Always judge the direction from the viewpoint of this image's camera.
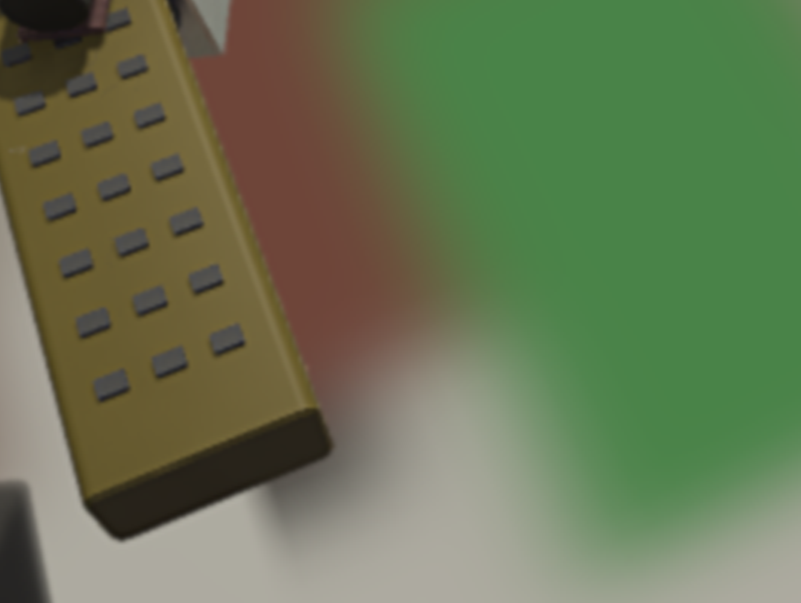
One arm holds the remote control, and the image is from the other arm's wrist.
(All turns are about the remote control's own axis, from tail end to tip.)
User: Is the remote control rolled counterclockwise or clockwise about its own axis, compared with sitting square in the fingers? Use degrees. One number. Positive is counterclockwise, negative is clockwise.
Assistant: -6

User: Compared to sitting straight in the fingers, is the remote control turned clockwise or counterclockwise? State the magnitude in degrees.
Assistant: 6° clockwise
